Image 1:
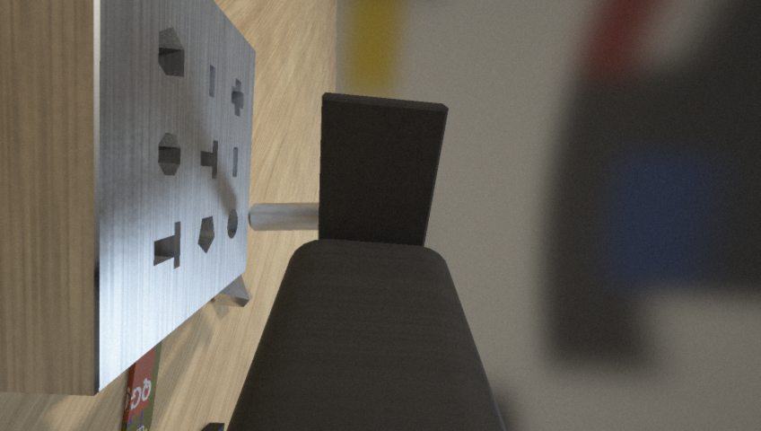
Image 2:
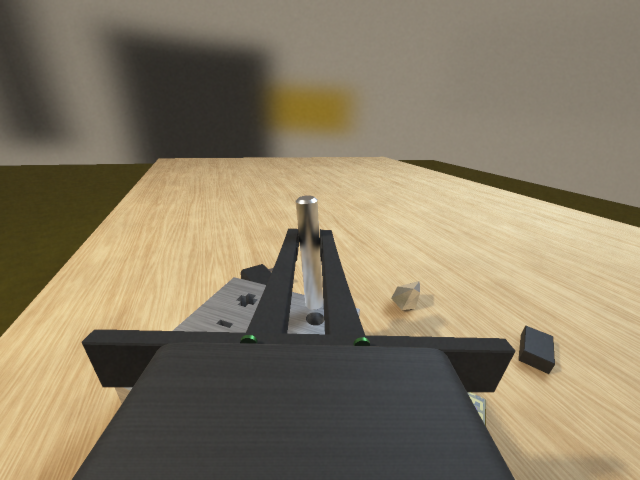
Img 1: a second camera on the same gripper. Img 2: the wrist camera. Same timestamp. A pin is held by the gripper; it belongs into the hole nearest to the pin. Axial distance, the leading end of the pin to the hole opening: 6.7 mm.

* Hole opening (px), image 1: (232, 224)
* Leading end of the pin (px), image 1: (251, 217)
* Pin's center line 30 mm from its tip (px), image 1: (315, 216)
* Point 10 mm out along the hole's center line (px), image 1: (254, 225)
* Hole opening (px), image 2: (315, 318)
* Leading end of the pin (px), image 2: (314, 305)
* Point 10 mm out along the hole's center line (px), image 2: (315, 307)
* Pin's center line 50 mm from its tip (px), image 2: (309, 244)
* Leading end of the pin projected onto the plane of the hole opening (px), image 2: (314, 312)
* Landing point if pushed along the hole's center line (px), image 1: (237, 216)
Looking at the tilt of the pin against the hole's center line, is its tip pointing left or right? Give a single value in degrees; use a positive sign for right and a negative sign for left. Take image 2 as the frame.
6
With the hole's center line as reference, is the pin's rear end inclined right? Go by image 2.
No
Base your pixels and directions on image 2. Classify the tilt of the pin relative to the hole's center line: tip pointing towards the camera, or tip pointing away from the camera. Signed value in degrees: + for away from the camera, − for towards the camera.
0
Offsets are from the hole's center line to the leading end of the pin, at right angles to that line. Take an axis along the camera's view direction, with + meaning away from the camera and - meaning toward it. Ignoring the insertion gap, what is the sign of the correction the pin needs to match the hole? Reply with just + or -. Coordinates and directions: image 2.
-
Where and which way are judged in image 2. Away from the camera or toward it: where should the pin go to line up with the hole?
Toward it
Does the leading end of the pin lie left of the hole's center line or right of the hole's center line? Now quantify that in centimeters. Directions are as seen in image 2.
Left, 0.10 cm
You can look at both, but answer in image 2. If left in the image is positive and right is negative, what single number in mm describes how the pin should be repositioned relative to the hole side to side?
-1.0 mm
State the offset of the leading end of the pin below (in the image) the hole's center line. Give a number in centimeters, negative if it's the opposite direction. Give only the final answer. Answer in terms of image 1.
-0.38
